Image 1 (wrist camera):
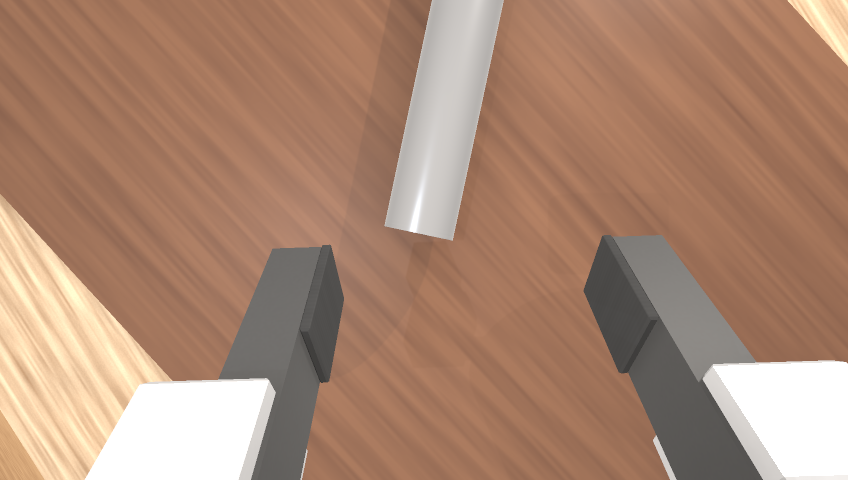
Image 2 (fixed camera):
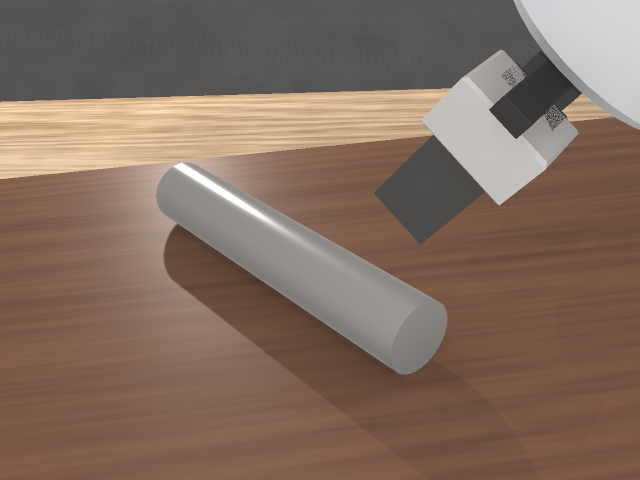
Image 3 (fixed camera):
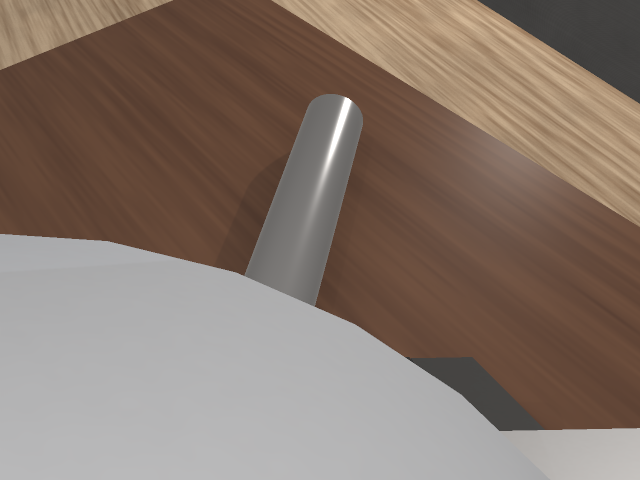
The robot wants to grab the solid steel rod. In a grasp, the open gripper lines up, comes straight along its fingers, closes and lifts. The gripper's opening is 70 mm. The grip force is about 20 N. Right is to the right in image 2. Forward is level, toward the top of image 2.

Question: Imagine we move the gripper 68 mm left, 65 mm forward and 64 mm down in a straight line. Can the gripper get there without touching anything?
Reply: Yes
